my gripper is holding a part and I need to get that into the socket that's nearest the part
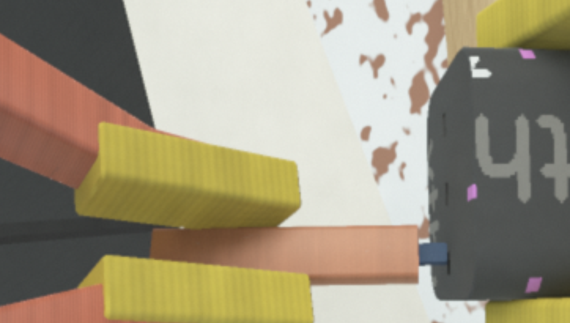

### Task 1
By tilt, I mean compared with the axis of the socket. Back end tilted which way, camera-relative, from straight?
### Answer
Away from the camera.

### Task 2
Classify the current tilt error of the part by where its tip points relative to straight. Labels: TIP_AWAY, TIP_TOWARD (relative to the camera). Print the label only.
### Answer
TIP_TOWARD

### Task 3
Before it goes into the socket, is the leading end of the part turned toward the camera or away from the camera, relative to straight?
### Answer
toward

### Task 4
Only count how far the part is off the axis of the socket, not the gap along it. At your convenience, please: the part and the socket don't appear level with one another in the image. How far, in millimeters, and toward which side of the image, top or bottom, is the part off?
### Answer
Toward the top, 1.6 mm

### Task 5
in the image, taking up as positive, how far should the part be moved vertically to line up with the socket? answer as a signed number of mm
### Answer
-1.6 mm

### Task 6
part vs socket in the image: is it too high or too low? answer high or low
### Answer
high
